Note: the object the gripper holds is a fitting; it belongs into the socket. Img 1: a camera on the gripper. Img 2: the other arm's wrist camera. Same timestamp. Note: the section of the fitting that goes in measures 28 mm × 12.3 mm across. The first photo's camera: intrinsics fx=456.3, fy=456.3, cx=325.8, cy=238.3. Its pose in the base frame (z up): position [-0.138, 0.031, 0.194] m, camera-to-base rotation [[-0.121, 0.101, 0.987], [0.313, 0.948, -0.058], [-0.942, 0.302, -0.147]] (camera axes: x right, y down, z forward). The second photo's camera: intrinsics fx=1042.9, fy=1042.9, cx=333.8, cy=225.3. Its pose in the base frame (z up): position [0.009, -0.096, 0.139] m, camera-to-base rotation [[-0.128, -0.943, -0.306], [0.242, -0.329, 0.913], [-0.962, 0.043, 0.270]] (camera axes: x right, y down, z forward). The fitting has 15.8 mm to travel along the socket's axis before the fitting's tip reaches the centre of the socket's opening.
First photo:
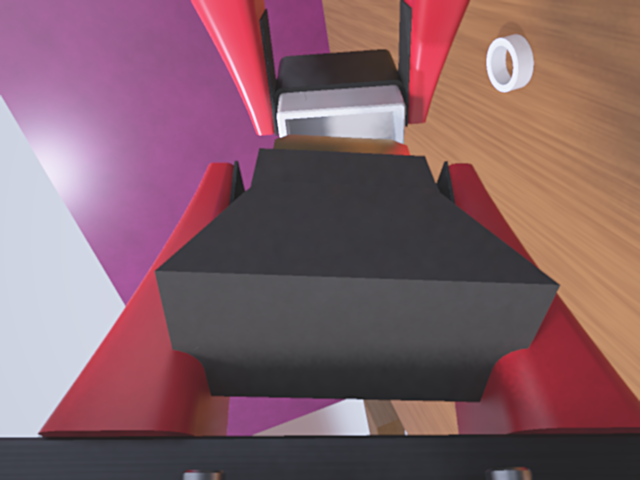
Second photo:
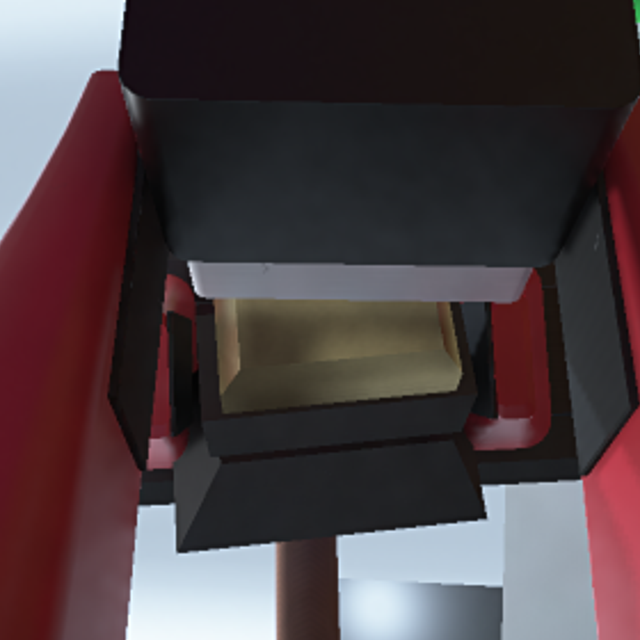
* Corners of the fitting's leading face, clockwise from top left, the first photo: (288, 134), (391, 139), (385, 178), (288, 174)
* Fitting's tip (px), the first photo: (338, 157)

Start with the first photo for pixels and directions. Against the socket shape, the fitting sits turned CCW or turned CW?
CW

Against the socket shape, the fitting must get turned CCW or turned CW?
CCW
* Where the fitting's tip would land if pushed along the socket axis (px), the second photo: (342, 259)
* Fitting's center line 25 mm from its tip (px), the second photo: (331, 394)
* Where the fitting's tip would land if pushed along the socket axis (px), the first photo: (335, 125)
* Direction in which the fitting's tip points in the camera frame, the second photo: [0.03, -0.49, -0.87]

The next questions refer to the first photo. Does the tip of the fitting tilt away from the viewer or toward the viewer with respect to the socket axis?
Away

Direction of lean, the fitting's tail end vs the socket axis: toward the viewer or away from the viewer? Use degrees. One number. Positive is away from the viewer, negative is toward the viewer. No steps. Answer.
-3

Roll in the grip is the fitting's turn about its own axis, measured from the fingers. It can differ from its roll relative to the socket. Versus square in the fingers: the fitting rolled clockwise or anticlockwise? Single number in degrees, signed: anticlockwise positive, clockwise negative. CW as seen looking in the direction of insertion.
-3

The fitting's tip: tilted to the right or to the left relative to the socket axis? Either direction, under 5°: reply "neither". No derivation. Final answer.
neither

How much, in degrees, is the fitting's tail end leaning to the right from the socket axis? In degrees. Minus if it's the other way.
-1
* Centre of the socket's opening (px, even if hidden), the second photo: (357, 226)
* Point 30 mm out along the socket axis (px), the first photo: (350, 206)
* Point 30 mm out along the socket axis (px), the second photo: (347, 332)
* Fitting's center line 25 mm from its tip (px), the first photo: (343, 220)
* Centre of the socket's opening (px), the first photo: (342, 138)
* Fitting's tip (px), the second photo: (337, 317)

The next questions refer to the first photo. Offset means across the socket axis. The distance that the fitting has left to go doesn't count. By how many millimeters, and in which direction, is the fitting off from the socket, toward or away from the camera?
3.7 mm toward the camera

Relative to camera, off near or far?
Near

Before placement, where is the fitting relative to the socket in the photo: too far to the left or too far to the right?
It's too far to the left.
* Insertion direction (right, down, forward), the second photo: [0.02, -0.45, -0.89]
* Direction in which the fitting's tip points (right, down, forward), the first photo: [-0.01, -0.61, 0.79]

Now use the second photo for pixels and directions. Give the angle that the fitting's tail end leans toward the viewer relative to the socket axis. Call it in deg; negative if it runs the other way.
3
